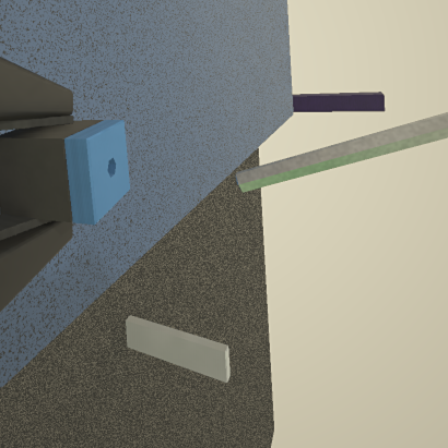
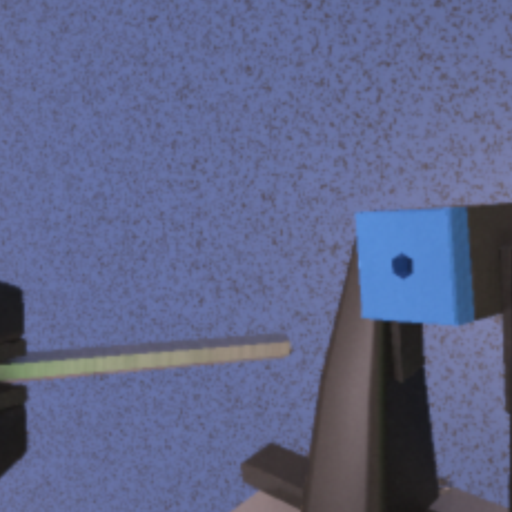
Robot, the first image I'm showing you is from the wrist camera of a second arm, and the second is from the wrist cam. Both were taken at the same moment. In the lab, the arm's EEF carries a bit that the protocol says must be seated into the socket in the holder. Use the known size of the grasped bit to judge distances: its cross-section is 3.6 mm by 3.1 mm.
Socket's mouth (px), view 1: (111, 167)
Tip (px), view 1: (238, 182)
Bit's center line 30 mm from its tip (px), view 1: (439, 127)
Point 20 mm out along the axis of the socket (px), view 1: (203, 171)
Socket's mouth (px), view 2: (402, 266)
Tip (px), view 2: (285, 345)
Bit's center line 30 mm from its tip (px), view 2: (73, 362)
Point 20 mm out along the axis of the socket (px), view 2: (324, 279)
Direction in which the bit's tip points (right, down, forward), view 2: [0.93, 0.00, 0.38]
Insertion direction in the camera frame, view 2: [0.76, -0.03, 0.64]
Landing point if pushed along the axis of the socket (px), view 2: (399, 317)
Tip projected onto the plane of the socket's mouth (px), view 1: (93, 175)
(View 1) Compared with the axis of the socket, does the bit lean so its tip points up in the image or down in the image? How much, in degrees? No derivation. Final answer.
Down, 18°
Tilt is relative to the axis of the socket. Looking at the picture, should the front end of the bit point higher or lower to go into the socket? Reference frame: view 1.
higher
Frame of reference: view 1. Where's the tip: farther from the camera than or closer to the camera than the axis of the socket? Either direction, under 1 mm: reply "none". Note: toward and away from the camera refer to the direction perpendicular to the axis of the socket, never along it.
Closer
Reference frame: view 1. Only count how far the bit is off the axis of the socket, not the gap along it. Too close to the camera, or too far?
Too close.
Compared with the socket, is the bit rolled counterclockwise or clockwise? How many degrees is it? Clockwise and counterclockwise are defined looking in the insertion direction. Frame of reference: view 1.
Clockwise, 7°
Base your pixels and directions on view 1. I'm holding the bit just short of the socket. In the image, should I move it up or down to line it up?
up
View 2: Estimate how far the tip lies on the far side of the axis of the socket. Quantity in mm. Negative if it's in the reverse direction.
2.9
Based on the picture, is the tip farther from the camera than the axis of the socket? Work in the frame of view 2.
Yes
